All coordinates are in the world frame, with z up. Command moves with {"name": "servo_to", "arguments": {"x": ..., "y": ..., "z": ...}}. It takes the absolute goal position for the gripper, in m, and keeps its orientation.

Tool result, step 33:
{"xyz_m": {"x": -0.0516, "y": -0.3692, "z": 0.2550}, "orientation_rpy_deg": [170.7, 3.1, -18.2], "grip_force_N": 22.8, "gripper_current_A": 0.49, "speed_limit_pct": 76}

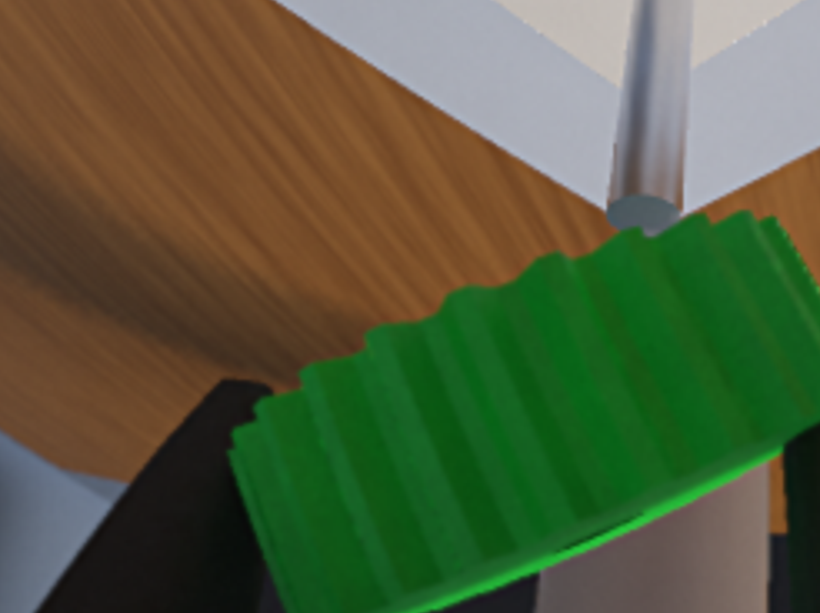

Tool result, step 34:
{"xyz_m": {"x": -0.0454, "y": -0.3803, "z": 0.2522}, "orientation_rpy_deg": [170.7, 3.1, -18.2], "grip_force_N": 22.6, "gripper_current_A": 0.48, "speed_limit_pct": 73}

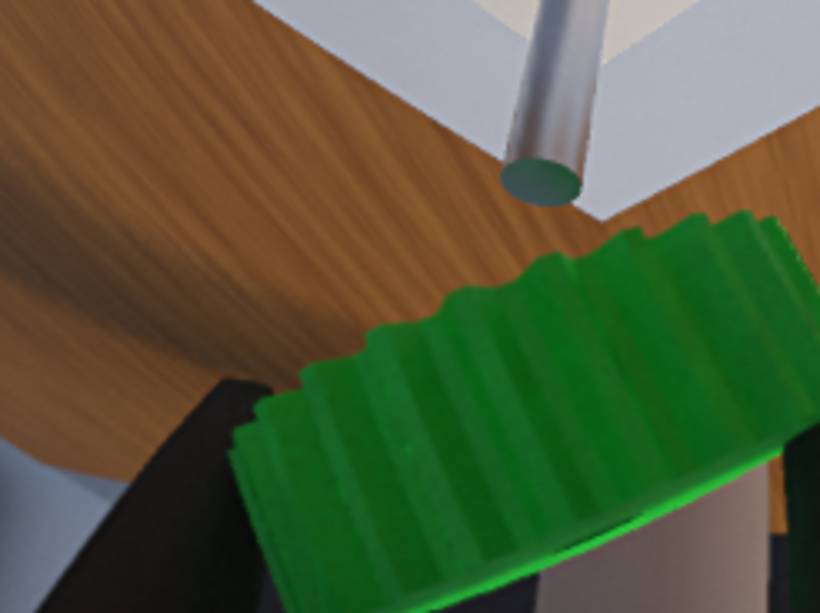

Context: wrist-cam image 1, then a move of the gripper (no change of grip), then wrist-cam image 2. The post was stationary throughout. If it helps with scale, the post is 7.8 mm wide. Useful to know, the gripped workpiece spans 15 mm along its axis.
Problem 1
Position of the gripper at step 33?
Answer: {"x": -0.0516, "y": -0.3692, "z": 0.2550}
